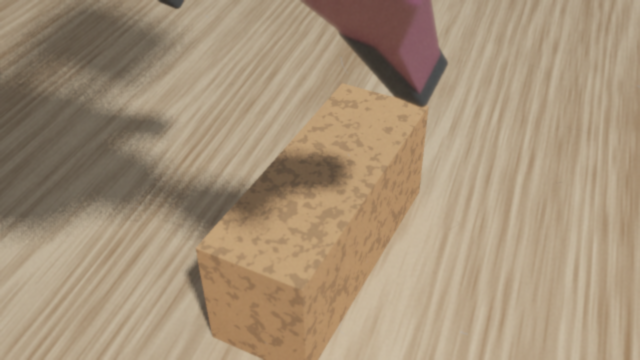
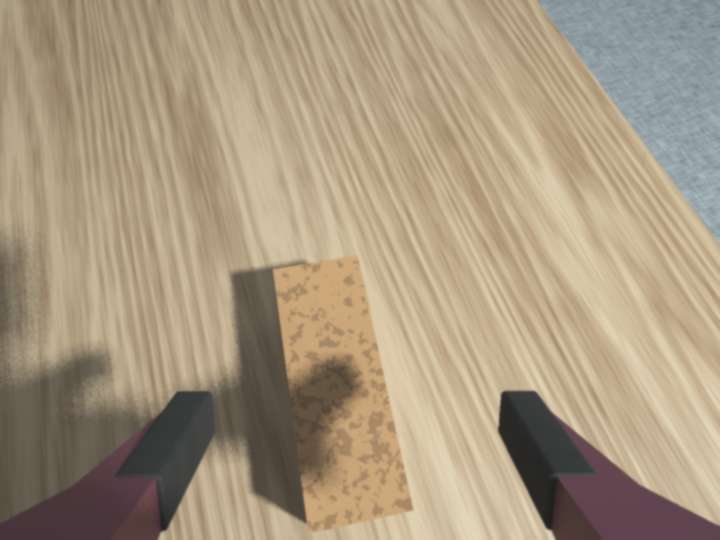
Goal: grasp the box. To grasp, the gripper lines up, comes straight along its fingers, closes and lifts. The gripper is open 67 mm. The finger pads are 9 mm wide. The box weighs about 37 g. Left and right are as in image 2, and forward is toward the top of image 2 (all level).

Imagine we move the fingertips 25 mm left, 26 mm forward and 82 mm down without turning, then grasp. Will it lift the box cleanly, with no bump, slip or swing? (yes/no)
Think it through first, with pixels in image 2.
Open fingertips: (212, 384) and (378, 383)
Their height above the table: 25 mm
Way in: a finger hits the box at (396, 432).
Answer: no
